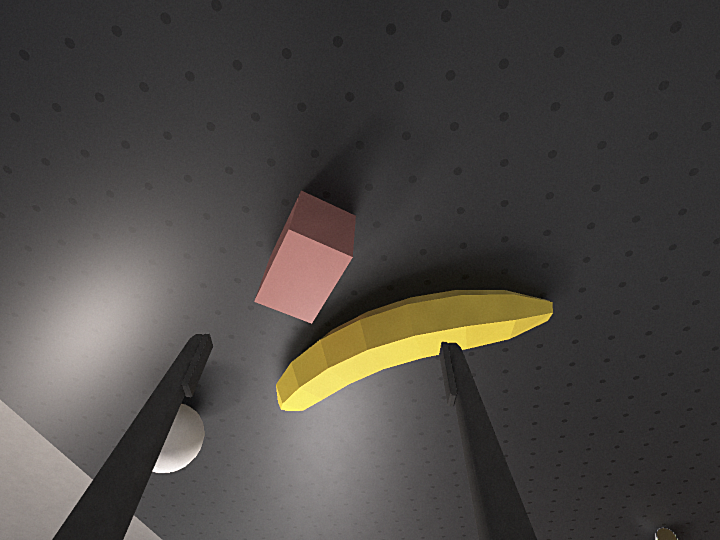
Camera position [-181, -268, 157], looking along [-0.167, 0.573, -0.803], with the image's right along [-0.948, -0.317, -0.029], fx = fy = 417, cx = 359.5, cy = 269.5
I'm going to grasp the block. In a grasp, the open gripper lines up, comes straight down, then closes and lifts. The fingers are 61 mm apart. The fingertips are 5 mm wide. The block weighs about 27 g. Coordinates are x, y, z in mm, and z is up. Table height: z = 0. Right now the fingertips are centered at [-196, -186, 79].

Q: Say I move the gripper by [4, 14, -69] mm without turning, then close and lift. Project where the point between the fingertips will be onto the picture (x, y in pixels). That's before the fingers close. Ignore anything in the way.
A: [323, 240]

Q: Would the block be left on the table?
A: No.
